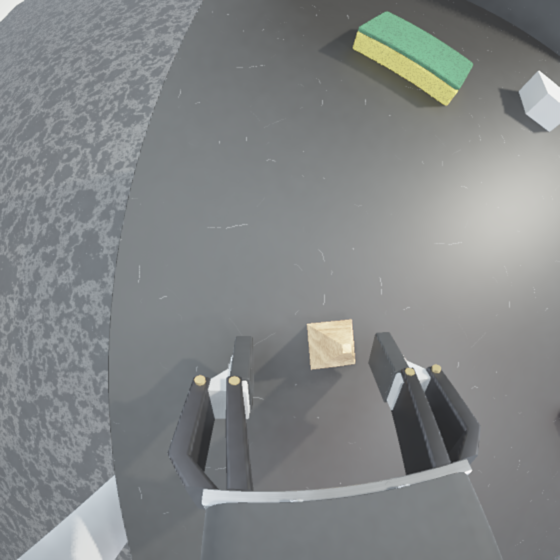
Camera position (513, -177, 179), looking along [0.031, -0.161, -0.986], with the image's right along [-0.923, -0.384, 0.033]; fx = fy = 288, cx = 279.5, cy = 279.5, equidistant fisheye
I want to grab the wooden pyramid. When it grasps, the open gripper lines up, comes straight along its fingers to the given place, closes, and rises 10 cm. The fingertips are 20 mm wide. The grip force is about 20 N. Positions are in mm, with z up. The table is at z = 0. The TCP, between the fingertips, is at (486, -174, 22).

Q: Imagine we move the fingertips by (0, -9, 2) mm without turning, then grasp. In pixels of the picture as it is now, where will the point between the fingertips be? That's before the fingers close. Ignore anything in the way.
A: (321, 337)

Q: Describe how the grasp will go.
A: It's held firmly, and lifts cleanly.
